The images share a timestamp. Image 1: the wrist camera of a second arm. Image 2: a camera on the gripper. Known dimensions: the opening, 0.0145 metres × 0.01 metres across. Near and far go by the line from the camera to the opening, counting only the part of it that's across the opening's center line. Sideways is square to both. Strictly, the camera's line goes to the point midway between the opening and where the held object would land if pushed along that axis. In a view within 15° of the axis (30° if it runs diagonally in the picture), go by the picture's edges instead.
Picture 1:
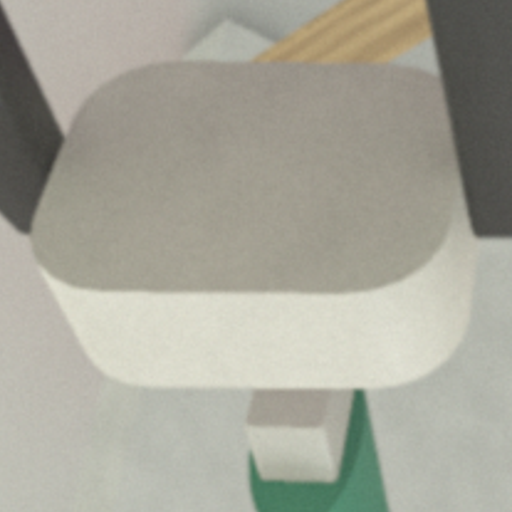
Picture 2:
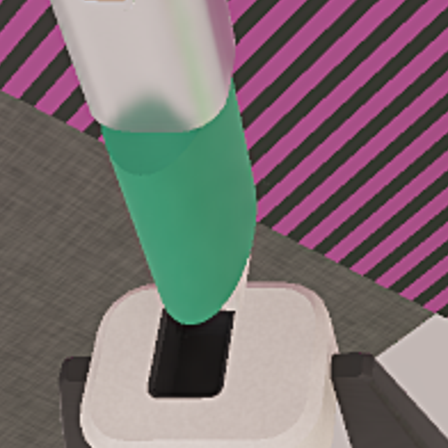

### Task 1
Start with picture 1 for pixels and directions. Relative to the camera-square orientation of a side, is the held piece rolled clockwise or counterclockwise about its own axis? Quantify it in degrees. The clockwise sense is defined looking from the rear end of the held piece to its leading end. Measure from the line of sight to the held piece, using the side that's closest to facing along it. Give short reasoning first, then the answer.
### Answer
Across its leading end, its midline runs from (255, 378) to (331, 381)
Square to the camera, that would run from (255, 389) to (331, 370)
So it's rolled about 22° counterclockwise
Answer: counterclockwise, 22 degrees
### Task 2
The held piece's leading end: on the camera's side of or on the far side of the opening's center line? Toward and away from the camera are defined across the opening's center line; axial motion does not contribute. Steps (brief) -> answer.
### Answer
Picture 1: leading end at (293, 380), opening at (322, 264)
Picture 2: leading end at (217, 268), opening at (192, 348)
Let g be the gap along the axis, d the offset away from picture 1's camera, and s the offset to the right in picture 1
s ≈ -6.6 mm
In picture 1 it looks 11.8 mm out along the axis: 0.67 g - 0.75 d - 0.02 s = 11.8
In picture 2 it looks 8.4 mm out along the axis: 0.48 g + 0.51 d + 0.71 s = 8.4
Solving: g = 22.5 mm, d = 4.5 mm
Answer: far side
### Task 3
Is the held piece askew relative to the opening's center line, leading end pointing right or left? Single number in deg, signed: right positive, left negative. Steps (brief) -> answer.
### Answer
Leading end at (293, 380)
20 mm back along its center line: (318, 472)
If it were straight, that would be at (327, 472)
The difference has a component of 8.5 px left
At about 8.39 px/mm, that's 8.5 / 8.39 = 1.0 mm
Its rear end leans asin(1.0 / 20) = 3° that way, so its leading end points right
Answer: +3
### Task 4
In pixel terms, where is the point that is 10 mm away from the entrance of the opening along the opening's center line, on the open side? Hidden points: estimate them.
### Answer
(340, 324)
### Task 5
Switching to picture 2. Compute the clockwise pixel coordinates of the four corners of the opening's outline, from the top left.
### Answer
(167, 305), (231, 305), (217, 393), (151, 393)
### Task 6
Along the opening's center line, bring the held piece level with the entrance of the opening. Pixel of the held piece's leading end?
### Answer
(244, 338)
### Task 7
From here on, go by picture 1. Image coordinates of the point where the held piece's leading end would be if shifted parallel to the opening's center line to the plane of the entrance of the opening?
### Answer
(246, 252)
